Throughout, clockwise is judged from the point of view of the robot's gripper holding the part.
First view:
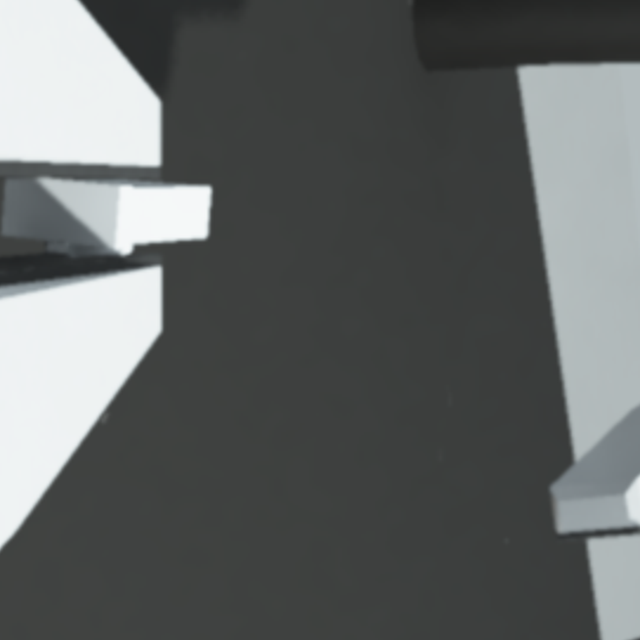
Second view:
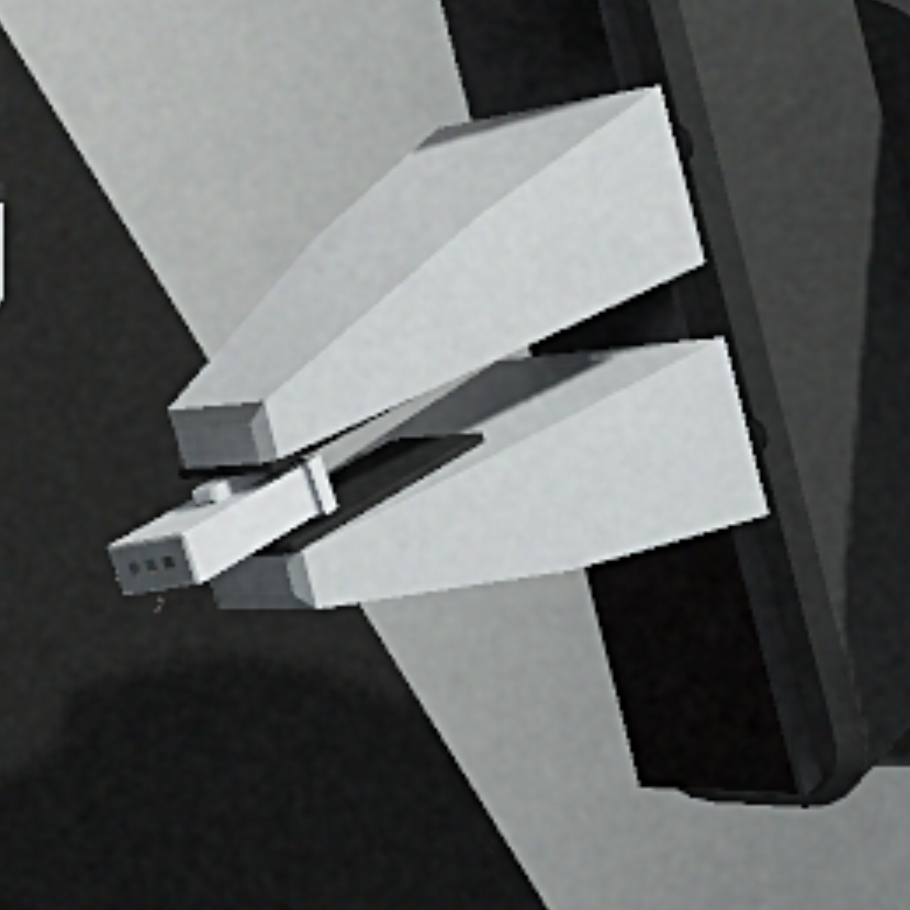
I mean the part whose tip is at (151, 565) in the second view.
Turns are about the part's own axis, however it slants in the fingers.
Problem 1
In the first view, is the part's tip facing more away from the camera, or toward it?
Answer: Away

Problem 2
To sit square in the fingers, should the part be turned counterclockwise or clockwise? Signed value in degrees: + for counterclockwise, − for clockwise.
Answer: +6
